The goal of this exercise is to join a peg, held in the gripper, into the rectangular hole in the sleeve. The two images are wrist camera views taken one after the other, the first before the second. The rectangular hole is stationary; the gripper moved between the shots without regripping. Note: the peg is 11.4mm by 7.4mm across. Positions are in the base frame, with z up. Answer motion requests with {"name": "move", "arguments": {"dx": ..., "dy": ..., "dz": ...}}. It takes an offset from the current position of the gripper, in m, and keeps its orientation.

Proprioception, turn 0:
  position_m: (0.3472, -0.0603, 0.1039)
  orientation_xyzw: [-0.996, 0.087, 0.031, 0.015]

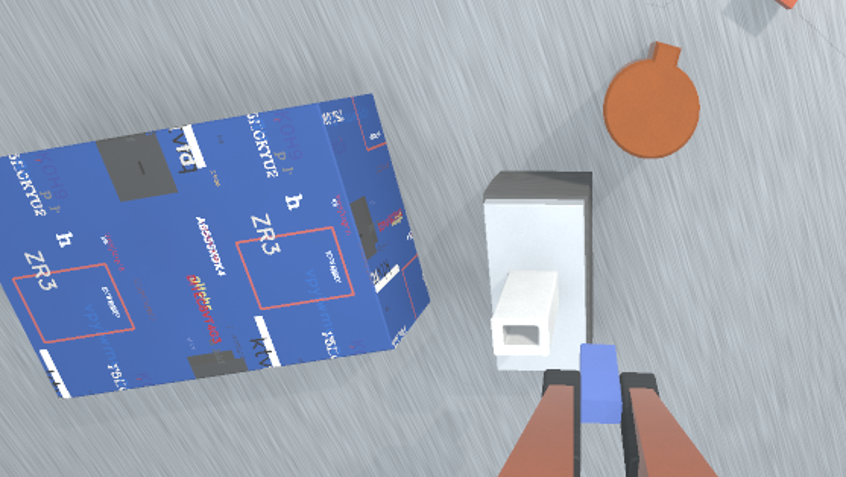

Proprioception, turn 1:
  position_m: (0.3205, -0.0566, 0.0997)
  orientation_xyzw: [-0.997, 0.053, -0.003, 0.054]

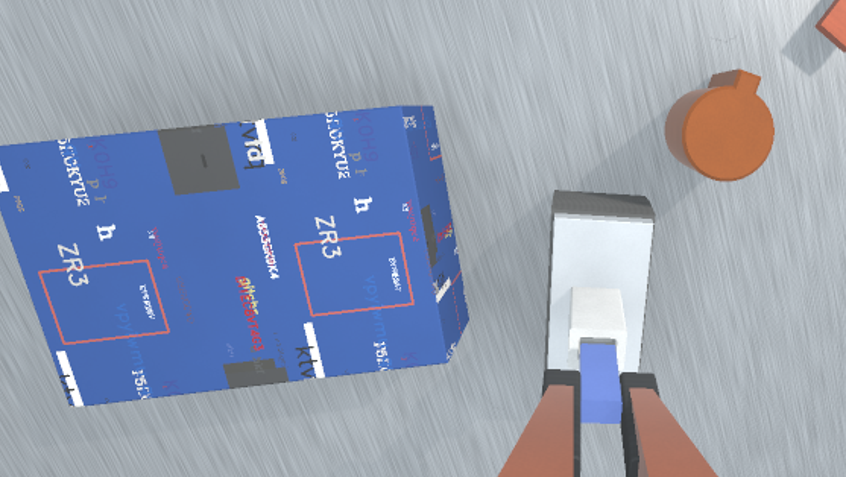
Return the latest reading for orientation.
[-0.997, 0.053, -0.003, 0.054]

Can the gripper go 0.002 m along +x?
{"name": "move", "arguments": {"dx": 0.0020, "dy": 0.0000, "dz": 0.0000}}

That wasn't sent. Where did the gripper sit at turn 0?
(0.3472, -0.0603, 0.1039)
